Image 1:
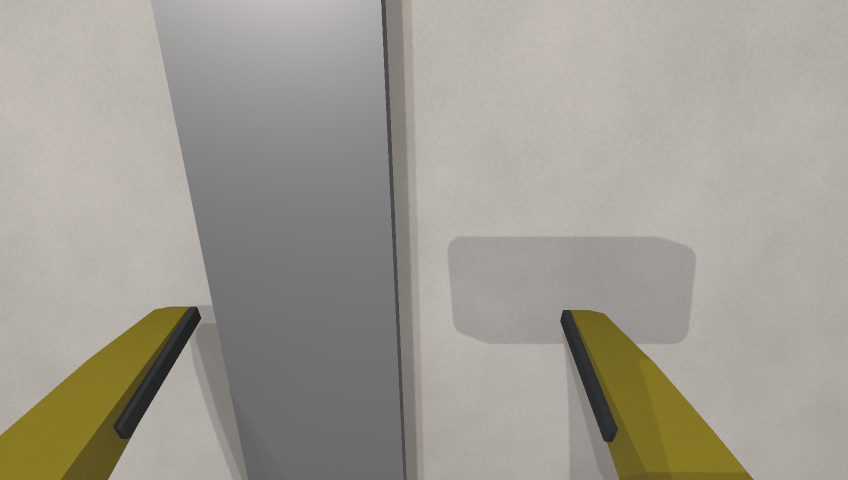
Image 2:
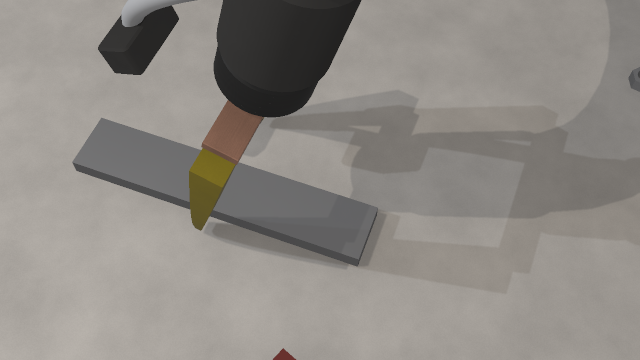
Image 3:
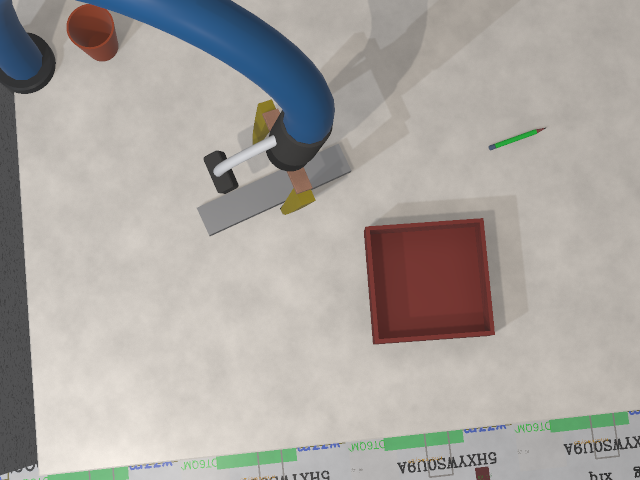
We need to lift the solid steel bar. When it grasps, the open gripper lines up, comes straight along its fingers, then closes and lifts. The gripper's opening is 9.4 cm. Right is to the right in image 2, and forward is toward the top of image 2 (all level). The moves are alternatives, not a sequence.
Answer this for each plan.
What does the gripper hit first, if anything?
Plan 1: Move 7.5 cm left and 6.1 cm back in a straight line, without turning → The solid steel bar
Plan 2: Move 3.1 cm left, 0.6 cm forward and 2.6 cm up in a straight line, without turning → Nothing
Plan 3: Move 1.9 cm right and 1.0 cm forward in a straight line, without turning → The solid steel bar
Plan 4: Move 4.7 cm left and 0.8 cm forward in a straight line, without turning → Nothing
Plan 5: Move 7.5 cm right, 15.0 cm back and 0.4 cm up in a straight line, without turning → The solid steel bar
